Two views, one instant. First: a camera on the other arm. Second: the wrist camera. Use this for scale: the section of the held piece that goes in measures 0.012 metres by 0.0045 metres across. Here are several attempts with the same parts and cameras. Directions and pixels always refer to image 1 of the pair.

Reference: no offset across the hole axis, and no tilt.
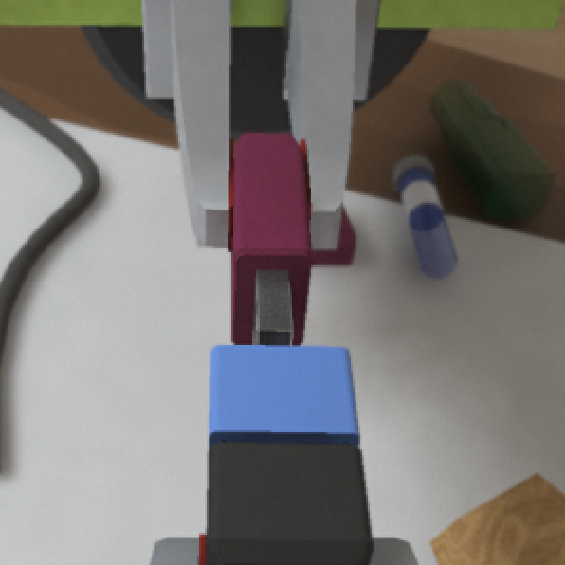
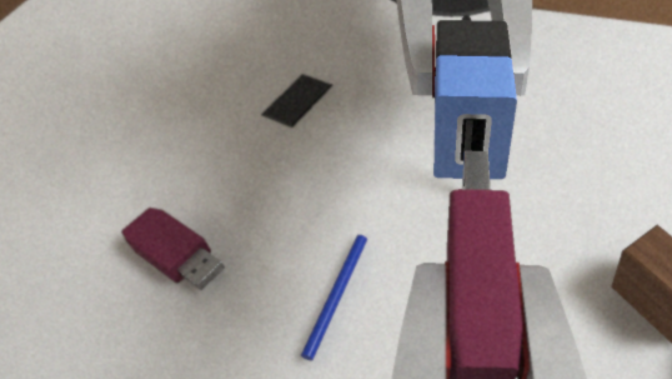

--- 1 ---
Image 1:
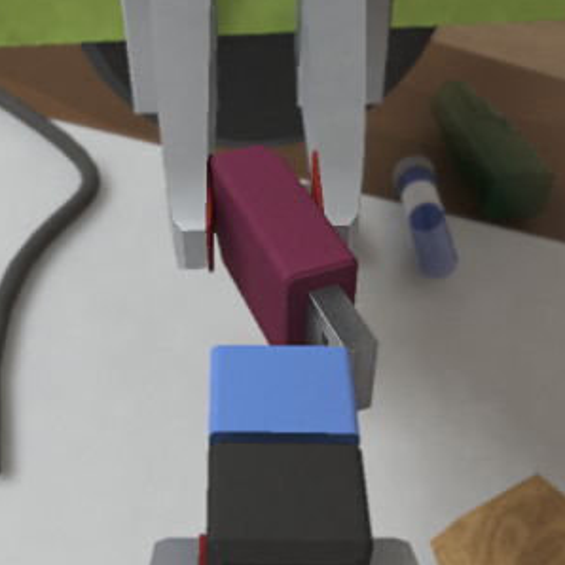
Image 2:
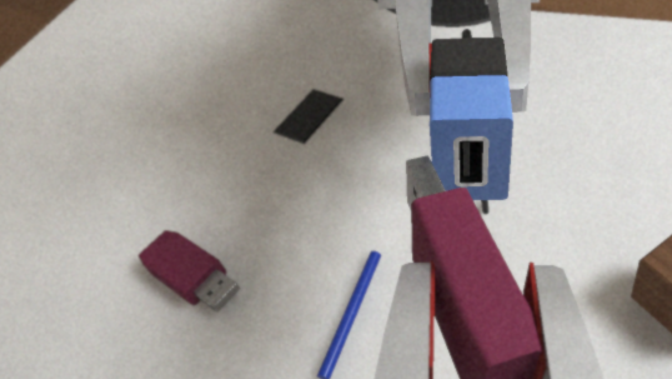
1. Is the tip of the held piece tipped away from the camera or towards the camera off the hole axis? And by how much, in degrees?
away, 3°
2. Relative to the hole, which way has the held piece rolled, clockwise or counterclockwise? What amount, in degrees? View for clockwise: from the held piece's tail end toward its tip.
clockwise, 3°
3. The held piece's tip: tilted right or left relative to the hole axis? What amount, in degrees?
right, 20°
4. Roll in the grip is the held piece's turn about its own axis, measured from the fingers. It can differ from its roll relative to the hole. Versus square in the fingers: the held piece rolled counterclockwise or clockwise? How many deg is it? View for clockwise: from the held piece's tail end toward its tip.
0°
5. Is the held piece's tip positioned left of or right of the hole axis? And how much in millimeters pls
right, 10.7 mm
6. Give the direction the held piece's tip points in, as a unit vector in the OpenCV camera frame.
[0.32, 0.70, -0.64]

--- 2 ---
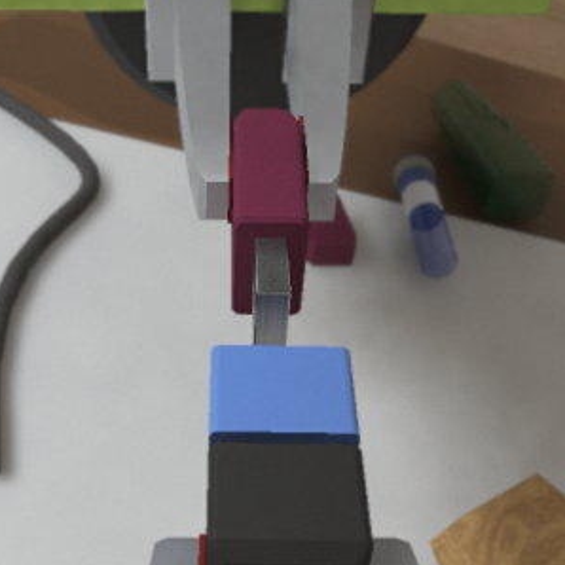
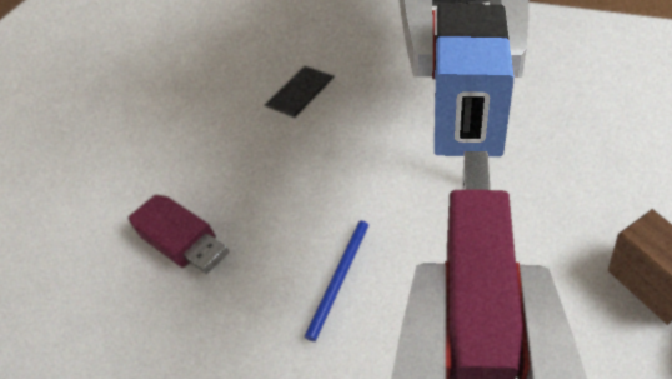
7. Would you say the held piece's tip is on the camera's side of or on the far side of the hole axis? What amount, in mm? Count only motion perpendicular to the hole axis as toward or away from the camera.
0.0 mm
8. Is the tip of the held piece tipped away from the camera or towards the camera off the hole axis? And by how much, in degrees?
0°
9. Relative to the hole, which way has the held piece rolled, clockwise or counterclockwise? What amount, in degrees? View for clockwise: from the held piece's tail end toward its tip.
0°
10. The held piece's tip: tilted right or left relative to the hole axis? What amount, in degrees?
0°
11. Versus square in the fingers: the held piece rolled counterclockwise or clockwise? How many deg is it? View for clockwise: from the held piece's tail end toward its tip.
0°
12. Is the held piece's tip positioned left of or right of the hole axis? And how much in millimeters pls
0.0 mm
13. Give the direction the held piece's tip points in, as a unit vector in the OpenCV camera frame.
[-0.02, 0.74, -0.68]

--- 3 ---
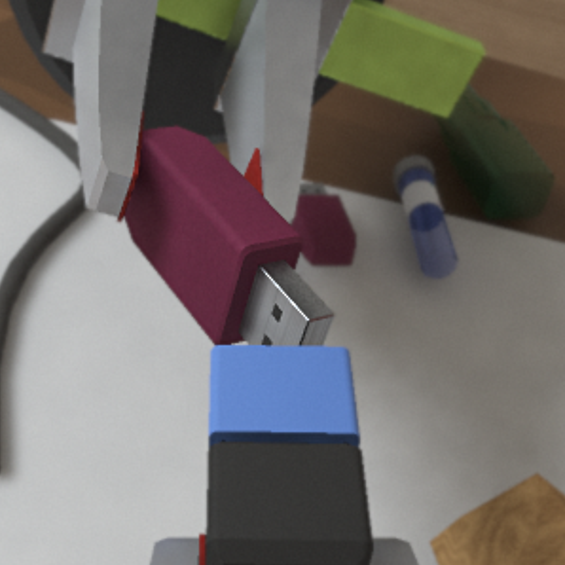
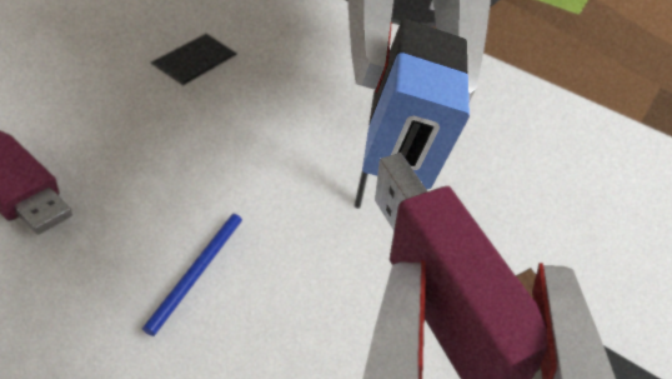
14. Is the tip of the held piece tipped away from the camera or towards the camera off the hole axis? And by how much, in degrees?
away, 9°
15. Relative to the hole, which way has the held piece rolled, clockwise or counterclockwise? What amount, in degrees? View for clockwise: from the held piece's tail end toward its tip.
counterclockwise, 12°
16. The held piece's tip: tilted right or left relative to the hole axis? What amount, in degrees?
right, 31°
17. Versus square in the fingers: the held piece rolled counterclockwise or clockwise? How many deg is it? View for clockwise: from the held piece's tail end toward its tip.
clockwise, 9°
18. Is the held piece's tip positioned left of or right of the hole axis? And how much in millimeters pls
right, 4.8 mm
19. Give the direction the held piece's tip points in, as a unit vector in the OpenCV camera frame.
[0.50, 0.68, -0.53]

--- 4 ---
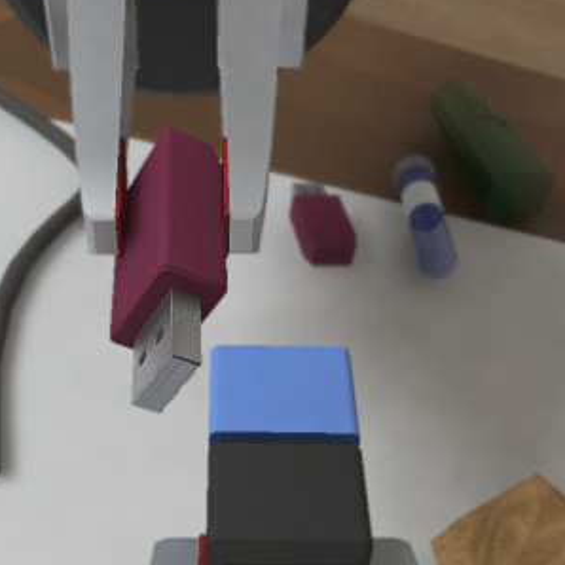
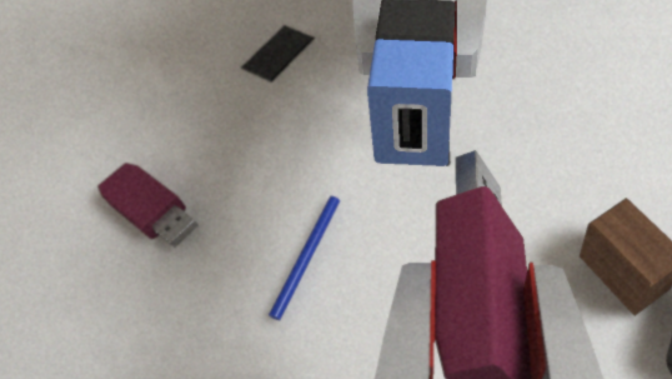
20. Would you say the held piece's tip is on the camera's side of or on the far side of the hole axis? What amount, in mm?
far side, 3.1 mm
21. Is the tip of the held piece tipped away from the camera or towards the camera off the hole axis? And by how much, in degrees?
away, 6°
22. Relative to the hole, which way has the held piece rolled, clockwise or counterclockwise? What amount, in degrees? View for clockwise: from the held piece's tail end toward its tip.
counterclockwise, 29°
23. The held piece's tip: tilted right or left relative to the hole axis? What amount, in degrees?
right, 2°
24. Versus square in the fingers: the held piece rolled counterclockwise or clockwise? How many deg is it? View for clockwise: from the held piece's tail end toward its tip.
counterclockwise, 29°
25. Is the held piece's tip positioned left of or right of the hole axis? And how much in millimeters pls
left, 13.9 mm
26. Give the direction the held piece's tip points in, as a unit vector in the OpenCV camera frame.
[0.01, 0.80, -0.60]
